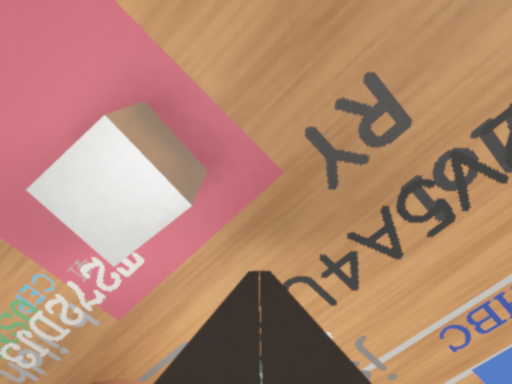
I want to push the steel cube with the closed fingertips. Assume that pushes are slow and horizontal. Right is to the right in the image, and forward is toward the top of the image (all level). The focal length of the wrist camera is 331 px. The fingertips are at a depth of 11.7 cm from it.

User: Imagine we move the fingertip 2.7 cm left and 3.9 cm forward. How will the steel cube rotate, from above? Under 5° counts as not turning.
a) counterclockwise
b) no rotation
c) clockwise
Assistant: a
